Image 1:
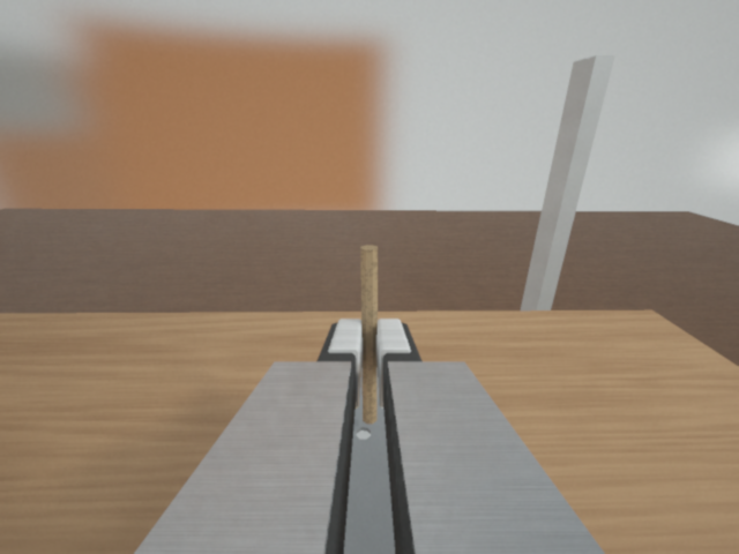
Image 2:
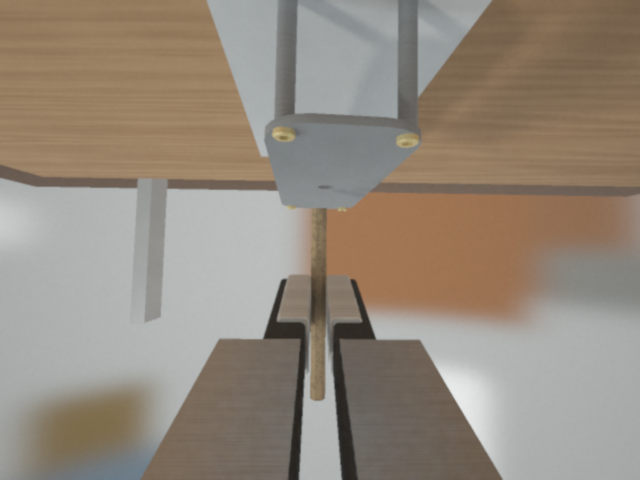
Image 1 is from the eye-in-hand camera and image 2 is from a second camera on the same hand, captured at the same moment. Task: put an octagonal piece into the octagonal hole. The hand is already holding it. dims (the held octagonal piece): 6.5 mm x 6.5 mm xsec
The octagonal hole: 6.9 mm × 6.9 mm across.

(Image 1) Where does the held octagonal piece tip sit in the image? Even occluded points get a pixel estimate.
(369, 418)

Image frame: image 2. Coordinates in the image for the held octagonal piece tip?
(319, 208)

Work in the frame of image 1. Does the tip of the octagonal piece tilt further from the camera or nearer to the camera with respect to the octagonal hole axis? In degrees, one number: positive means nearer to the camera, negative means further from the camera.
5

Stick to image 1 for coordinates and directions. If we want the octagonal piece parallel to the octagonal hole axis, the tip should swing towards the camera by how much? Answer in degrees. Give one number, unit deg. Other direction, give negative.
-5

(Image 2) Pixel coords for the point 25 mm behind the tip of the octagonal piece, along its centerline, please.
(318, 266)

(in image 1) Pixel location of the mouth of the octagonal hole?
(363, 433)

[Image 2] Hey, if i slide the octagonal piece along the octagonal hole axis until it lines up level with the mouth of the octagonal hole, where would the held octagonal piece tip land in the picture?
(319, 187)

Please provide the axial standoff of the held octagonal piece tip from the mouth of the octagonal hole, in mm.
9.3

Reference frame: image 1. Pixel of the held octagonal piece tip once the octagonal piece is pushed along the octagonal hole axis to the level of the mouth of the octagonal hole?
(369, 433)

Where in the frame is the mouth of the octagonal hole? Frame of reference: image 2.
(326, 187)

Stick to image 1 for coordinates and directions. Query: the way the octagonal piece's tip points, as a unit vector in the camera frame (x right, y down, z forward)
[0.00, 0.94, 0.34]

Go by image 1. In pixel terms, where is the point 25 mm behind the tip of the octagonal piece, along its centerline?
(369, 372)

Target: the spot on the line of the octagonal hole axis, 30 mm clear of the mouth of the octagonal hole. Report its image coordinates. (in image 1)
(363, 383)

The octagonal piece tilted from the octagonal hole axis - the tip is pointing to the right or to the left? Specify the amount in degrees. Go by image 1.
1° right

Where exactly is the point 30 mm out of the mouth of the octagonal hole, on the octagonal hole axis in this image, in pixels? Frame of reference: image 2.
(324, 257)
